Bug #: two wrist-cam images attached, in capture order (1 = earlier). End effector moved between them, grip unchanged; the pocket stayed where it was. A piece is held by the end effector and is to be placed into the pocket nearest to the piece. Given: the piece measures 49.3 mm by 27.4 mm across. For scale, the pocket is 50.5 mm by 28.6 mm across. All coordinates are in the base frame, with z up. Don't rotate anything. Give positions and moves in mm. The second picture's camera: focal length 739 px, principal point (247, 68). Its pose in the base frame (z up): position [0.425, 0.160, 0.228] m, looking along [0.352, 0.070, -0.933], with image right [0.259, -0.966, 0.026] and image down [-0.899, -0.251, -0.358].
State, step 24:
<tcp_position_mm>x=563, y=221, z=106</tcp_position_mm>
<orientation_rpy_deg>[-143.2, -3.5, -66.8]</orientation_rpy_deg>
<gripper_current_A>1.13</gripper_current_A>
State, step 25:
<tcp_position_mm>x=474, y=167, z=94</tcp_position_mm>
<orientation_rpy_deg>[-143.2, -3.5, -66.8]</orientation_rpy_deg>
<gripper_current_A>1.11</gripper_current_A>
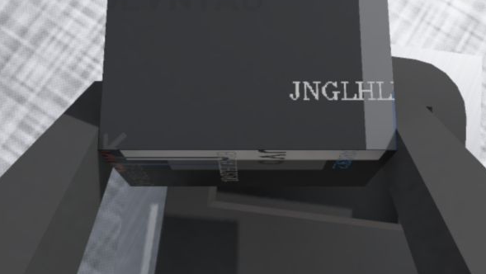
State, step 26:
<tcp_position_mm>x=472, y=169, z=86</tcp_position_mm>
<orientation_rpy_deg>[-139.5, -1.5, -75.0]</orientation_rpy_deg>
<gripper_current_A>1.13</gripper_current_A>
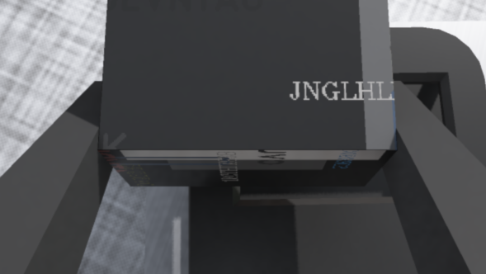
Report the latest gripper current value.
1.13 A

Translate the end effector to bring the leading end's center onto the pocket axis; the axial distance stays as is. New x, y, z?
x=480, y=147, z=86

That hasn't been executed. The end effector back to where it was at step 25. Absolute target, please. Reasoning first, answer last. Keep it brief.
Now at x=472, y=169, z=86
Move by x=2, y=-2, z=8
x: 472 + 2 = 474
y: 169 - 2 = 167
z: 86 + 8 = 94
Final answer: x=474, y=167, z=94

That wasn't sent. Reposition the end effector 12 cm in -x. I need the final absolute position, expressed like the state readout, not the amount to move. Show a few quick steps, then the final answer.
Now at x=472, y=169, z=86
Move by x=-120, y=0, z=0
x: 472 - 120 = 352
y: 169 + 0 = 169
z: 86 + 0 = 86
Final answer: x=352, y=169, z=86
